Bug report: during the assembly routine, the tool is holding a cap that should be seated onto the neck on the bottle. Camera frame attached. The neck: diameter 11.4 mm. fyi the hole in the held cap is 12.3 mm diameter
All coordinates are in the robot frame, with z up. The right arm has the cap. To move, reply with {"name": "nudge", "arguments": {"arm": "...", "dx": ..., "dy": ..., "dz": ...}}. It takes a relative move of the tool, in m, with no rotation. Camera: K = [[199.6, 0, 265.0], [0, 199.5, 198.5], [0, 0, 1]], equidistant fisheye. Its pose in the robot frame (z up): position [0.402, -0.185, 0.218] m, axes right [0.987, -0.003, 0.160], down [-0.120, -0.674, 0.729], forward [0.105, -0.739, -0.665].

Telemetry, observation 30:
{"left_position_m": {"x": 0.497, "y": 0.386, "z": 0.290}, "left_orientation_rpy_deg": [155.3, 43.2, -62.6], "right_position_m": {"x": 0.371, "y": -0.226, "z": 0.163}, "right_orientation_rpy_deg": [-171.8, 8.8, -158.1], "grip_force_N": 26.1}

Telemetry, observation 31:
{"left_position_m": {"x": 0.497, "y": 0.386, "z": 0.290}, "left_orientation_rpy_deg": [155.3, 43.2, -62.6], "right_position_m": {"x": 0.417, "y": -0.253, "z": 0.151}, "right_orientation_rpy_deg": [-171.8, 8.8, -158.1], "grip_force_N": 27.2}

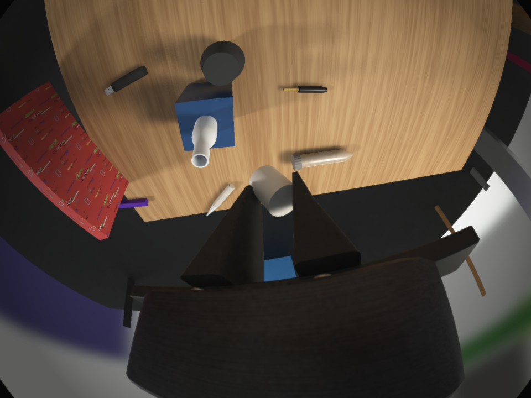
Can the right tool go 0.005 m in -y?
{"name": "nudge", "arguments": {"arm": "right", "dx": 0.000, "dy": -0.005, "dz": 0.000}}
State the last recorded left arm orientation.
[155.3, 43.2, -62.6]
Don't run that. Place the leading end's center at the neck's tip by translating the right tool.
{"name": "nudge", "arguments": {"arm": "right", "dx": -0.036, "dy": -0.003, "dz": -0.029}}
